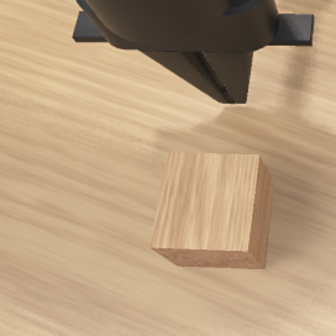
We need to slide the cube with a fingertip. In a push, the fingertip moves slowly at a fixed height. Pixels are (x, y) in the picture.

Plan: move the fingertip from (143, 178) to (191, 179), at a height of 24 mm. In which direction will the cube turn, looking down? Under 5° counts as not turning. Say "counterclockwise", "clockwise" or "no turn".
clockwise
